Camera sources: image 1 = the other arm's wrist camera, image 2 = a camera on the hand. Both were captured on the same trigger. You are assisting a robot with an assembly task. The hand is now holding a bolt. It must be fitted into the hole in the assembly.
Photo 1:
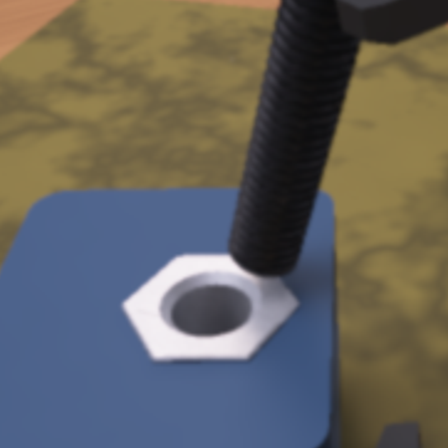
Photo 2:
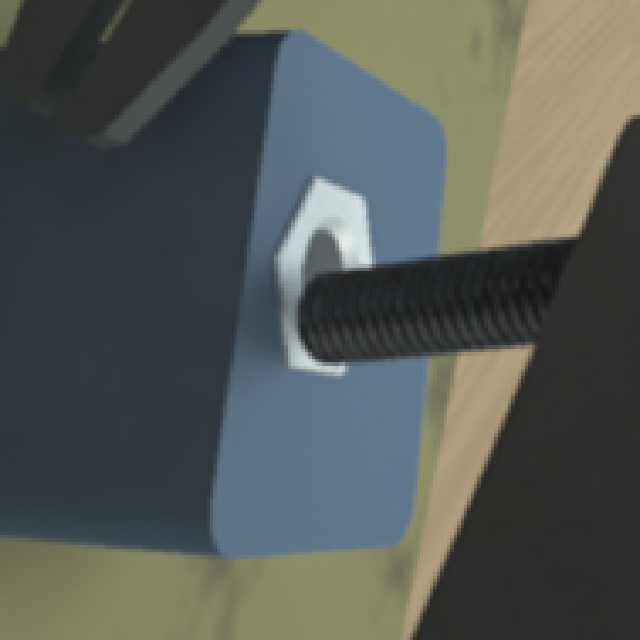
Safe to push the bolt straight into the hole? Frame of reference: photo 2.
No. Swing the bolt's tail end 6° down in the image and 15° farther from the camera, pivoting on its tip. Move the bolt 0.0054 m up in the image and 0.0090 m farther from the camera. Then guide it straight in.
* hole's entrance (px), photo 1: [210, 302]
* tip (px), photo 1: [262, 254]
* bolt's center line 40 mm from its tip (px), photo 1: [317, 35]
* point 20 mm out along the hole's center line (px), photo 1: [194, 198]
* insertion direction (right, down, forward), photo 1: [0.02, 0.77, 0.64]
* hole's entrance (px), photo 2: [331, 276]
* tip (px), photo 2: [326, 319]
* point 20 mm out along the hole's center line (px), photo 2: [466, 278]
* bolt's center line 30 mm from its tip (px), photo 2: [518, 295]
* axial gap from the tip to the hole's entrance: 0.0046 m
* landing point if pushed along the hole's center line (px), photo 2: [294, 318]
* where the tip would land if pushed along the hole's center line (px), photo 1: [265, 276]
